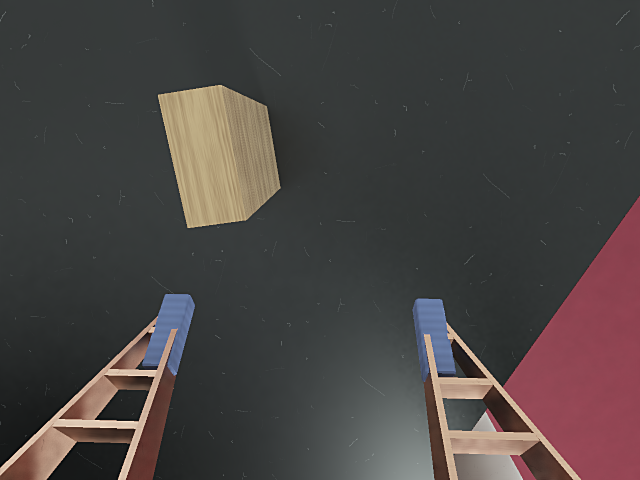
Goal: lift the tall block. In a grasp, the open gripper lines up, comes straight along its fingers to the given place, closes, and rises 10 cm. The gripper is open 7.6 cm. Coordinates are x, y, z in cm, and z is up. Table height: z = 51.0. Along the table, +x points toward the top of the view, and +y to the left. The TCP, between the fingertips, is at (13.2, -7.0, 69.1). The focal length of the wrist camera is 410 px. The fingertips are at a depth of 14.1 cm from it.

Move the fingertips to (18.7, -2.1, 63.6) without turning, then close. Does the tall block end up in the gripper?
Yes

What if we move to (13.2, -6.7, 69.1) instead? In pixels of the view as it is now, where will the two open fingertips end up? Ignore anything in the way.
(185, 299) and (405, 303)

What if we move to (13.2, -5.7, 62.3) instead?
(211, 248) and (361, 250)

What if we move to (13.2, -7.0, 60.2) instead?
(246, 238) and (383, 240)
